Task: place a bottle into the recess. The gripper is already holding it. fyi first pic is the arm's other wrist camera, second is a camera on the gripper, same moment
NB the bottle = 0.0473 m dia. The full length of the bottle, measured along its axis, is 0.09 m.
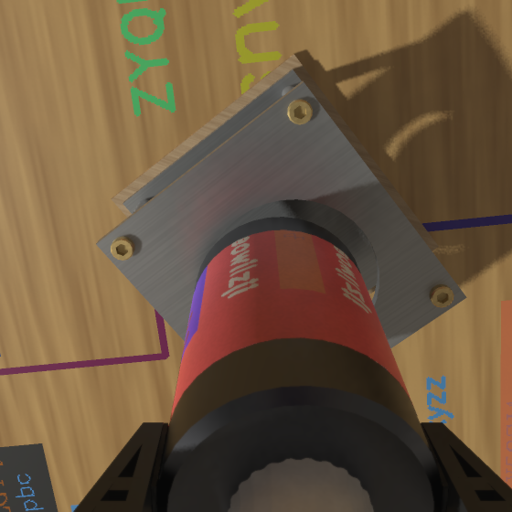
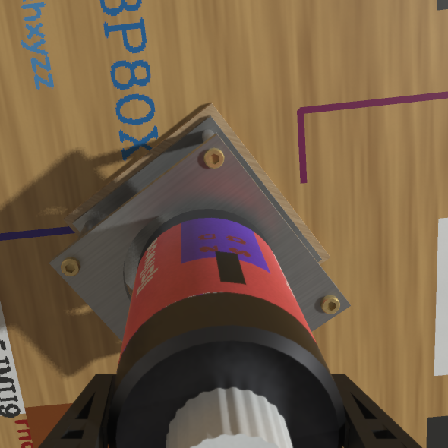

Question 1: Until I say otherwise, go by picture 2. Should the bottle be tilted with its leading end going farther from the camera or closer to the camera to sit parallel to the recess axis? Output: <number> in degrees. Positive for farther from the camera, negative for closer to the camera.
-2
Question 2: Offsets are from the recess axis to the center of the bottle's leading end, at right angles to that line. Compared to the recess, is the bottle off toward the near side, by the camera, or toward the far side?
Toward the near side, 1.6 mm.
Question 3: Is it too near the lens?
Yes
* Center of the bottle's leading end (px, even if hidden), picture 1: [278, 292]
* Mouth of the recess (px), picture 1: [292, 282]
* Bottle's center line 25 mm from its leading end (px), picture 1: [283, 339]
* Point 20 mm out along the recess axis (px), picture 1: [298, 316]
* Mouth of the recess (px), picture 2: [194, 275]
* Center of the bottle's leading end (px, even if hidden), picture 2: [206, 272]
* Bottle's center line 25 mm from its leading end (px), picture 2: [210, 307]
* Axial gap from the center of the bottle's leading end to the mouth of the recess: 1.9 mm
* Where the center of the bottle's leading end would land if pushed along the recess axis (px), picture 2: [206, 270]
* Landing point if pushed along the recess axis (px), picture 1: [278, 289]
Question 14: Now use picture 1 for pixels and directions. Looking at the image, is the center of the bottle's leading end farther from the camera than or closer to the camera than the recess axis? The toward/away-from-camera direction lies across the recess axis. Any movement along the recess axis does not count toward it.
Farther
